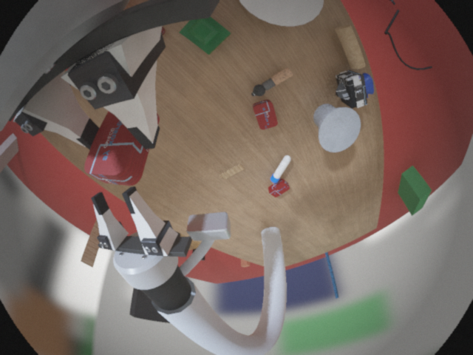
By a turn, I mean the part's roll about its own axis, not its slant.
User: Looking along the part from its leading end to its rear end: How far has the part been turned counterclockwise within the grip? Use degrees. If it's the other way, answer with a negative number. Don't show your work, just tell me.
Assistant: 3
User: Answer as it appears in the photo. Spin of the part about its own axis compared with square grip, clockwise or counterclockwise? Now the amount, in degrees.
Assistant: clockwise, 3 degrees
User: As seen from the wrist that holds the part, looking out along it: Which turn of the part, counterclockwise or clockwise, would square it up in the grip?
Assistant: counterclockwise
